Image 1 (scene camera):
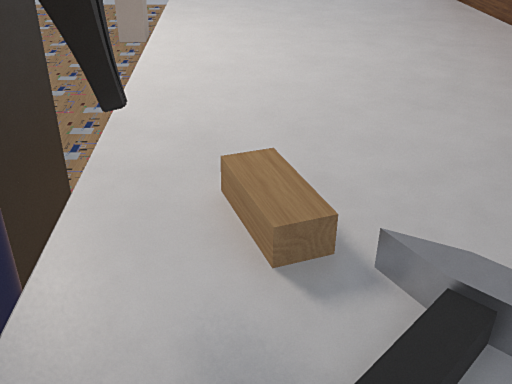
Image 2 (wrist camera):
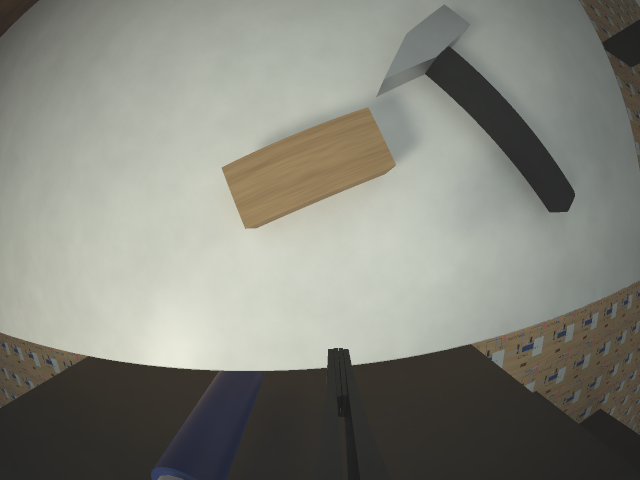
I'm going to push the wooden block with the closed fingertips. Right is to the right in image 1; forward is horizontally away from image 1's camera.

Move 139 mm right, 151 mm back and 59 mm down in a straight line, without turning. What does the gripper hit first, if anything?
Nothing
